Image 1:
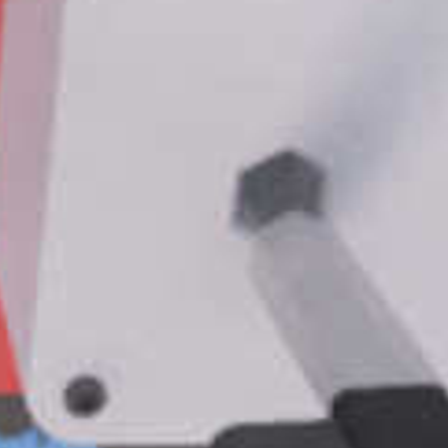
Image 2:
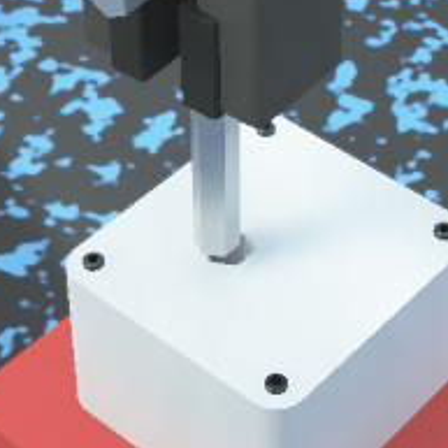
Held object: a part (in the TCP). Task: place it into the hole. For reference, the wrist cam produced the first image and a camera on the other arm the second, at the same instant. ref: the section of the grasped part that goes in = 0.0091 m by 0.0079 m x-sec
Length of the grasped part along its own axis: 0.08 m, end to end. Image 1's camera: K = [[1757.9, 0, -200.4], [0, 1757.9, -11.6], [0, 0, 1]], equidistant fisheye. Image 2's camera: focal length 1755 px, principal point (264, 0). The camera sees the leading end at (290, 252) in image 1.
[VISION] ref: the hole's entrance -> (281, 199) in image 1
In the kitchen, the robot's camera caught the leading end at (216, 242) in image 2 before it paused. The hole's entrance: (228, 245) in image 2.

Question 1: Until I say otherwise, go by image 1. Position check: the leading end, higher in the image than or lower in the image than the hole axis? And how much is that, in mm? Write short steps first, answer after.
Leading end at (290, 252), hole at (281, 199)
Gap along the axis ≈ 3.7 mm
Pushed straight in, it lands at (280, 235)
Its miss has a component of 36.2 px toward the bottom of the picture
Scale that way ≈ 10.07 px/mm
Offset = 36.2 / 10.07 = 3.6 mm
Final answer: lower, 3.6 mm
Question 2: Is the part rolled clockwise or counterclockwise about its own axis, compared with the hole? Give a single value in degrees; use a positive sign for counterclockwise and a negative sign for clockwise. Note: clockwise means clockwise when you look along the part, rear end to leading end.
2
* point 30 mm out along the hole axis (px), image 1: (381, 351)
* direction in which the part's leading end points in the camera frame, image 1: [-0.01, -0.28, 0.96]
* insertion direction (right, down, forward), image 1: [-0.01, -0.28, 0.96]
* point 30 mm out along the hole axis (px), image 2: (226, 129)
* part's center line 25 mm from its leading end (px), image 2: (215, 145)
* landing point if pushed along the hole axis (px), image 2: (217, 256)
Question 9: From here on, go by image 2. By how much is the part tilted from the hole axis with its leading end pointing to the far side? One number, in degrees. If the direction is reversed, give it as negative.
0
